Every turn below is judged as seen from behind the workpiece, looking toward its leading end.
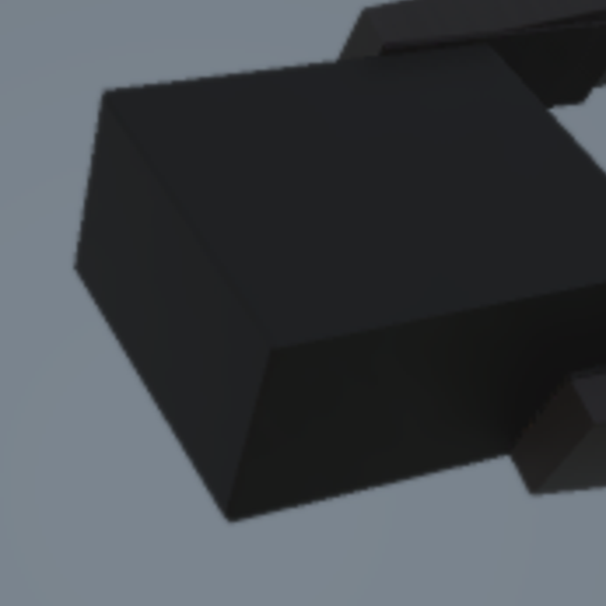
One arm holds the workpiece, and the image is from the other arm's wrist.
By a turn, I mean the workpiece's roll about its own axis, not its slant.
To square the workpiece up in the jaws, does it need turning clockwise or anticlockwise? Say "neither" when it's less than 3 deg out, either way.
Anticlockwise
